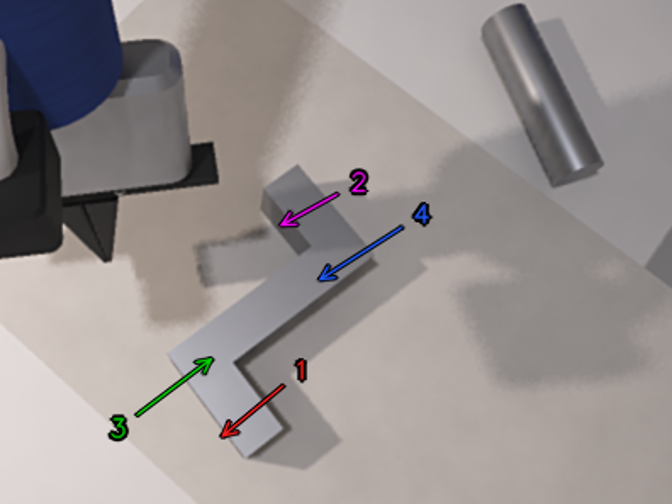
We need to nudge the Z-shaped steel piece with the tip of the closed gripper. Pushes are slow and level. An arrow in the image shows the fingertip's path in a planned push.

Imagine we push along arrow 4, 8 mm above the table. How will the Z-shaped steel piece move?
It slides along with almost no turn.

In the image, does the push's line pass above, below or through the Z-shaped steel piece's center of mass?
Through it

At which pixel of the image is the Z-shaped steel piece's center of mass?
(270, 309)

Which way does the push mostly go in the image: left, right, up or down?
left

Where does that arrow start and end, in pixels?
From (401, 227) to (320, 279)
